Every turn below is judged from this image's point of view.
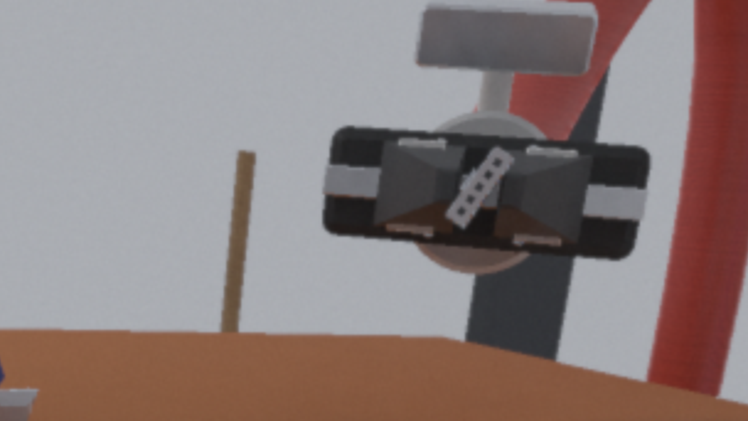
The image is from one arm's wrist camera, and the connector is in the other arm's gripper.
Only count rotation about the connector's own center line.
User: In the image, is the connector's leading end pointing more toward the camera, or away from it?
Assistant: toward
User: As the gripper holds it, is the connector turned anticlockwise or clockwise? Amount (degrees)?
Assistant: clockwise, 29.3°
